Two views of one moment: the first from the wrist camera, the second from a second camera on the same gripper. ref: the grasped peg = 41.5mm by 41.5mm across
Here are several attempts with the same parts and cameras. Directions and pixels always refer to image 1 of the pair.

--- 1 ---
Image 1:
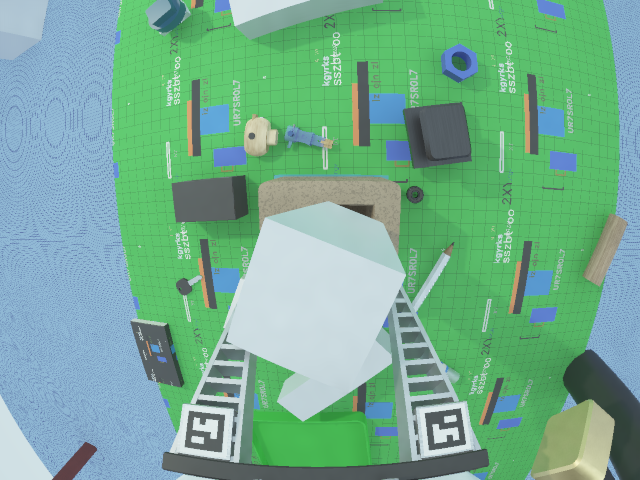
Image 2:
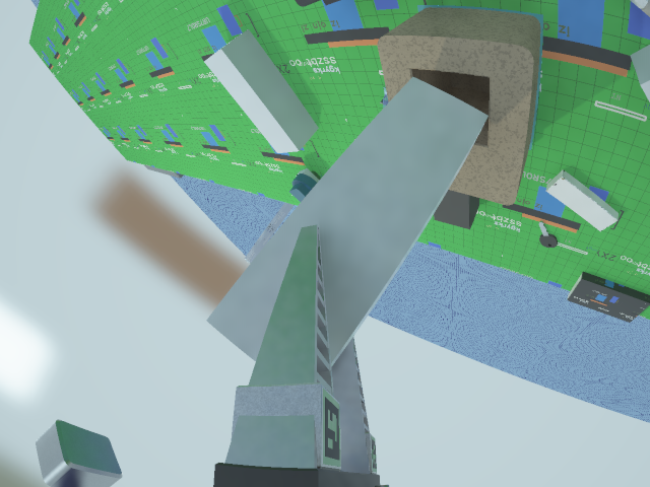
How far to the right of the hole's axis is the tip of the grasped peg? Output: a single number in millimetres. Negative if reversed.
0
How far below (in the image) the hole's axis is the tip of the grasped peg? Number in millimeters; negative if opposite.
0
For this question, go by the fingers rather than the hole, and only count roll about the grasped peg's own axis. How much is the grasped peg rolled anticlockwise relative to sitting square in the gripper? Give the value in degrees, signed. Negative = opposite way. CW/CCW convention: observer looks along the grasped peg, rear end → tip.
-21
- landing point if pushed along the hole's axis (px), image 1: (344, 233)
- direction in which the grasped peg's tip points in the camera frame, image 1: [0.12, -0.16, 0.98]
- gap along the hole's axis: 18 mm

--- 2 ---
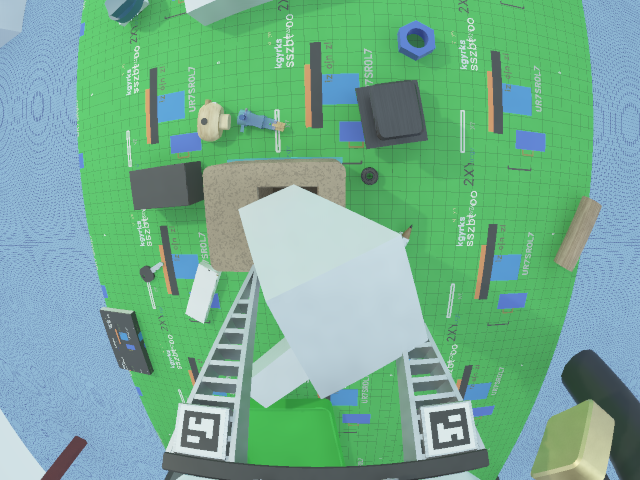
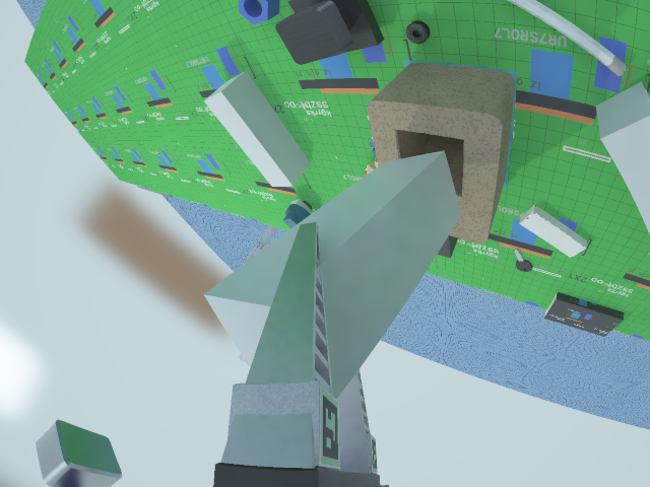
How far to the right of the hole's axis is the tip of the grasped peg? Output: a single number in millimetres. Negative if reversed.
-6
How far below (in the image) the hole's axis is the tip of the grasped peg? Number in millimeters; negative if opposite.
1
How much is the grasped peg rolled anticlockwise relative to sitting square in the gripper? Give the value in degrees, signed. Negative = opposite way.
21
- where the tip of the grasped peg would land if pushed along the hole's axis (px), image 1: (280, 217)
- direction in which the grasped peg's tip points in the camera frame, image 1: [-0.31, -0.27, 0.91]
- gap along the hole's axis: 18 mm

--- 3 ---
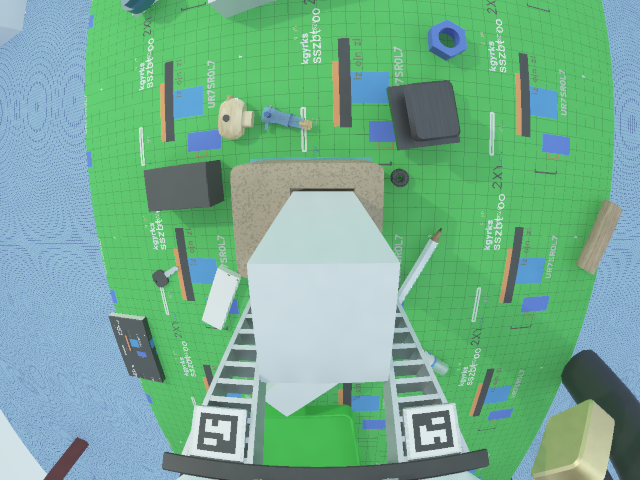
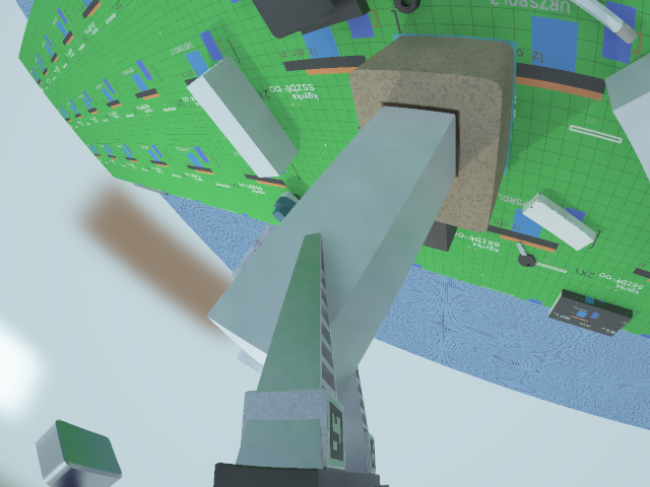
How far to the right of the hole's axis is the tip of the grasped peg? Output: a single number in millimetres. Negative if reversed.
0
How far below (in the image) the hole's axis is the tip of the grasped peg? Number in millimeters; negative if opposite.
0
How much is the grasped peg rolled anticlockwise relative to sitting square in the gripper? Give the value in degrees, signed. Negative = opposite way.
0
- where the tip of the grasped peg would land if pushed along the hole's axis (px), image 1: (323, 220)
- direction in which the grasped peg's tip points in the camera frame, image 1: [-0.02, -0.29, 0.96]
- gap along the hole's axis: 1 mm

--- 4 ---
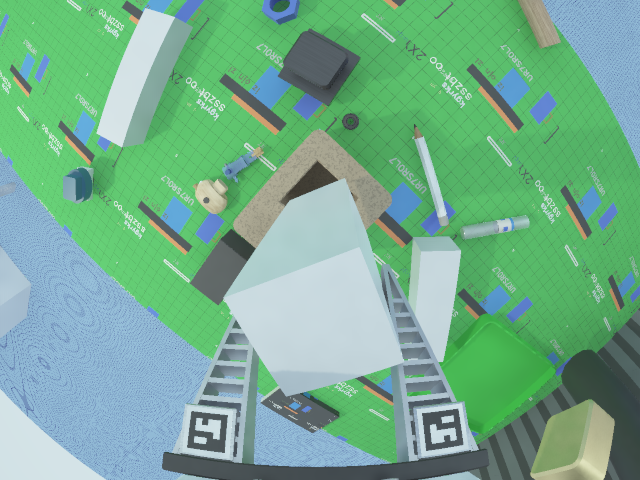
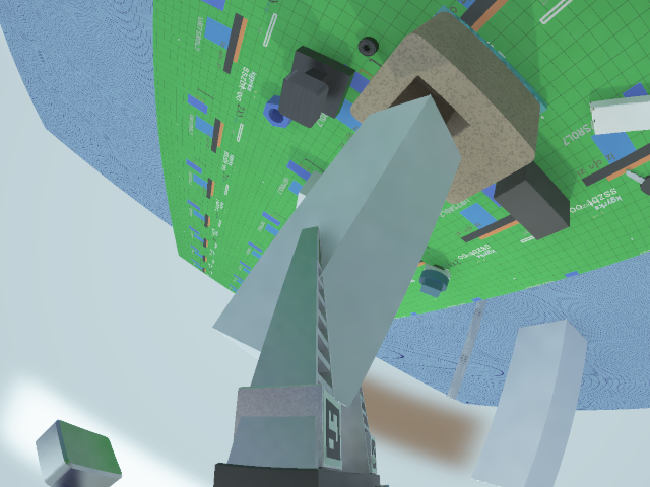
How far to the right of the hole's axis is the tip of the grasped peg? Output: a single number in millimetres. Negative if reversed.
7
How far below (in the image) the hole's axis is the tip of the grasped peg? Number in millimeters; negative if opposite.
6
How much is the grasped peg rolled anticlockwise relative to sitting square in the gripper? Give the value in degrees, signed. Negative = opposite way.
22
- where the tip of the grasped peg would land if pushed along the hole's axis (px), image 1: (327, 208)
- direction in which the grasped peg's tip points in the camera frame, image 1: [0.02, -0.32, 0.95]
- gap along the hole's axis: 31 mm

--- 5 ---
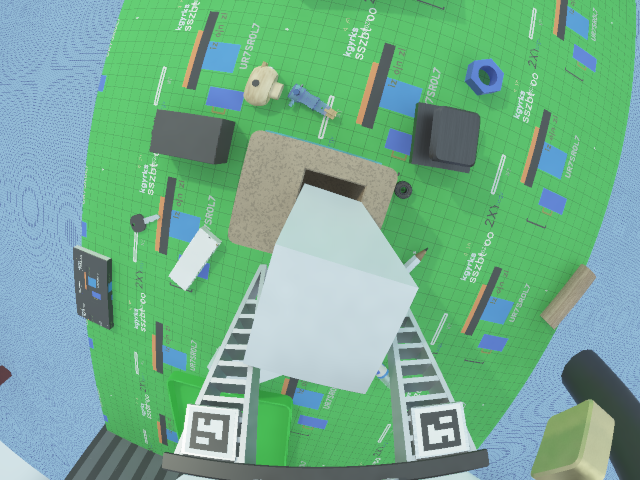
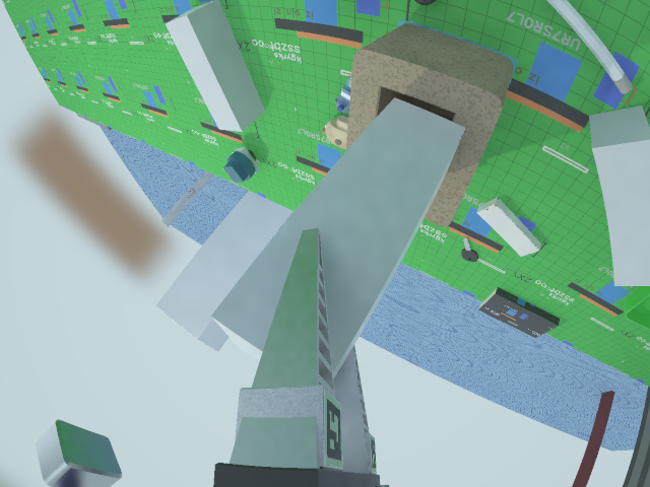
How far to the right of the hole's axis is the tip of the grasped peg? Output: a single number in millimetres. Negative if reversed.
-3
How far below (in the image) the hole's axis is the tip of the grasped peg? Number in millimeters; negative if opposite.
8
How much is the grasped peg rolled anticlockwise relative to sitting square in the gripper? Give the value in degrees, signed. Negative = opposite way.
-19
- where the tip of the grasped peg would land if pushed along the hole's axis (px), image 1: (323, 218)
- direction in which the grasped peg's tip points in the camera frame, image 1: [-0.02, -0.29, 0.96]
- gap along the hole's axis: 5 mm
